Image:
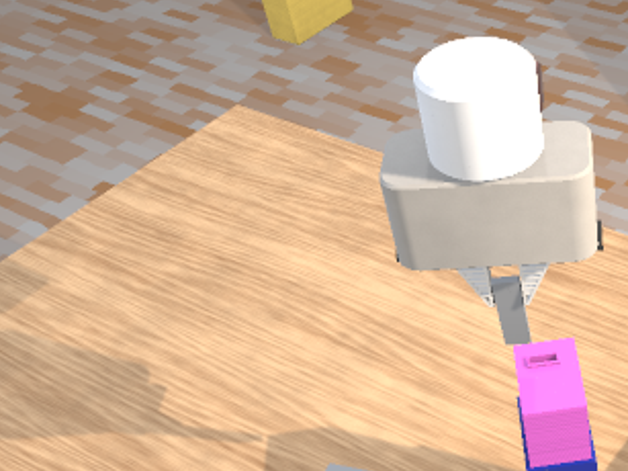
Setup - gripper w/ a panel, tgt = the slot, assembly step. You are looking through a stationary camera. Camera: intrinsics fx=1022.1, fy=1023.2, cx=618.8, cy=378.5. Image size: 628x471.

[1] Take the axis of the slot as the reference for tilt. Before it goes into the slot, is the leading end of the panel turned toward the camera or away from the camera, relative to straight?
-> away
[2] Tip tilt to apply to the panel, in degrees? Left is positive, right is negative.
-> +2°
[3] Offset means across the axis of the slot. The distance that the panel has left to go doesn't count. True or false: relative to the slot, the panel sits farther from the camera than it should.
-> True
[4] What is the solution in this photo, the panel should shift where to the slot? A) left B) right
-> B
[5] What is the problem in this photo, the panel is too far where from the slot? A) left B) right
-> A
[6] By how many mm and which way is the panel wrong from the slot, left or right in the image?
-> 14.3 mm left
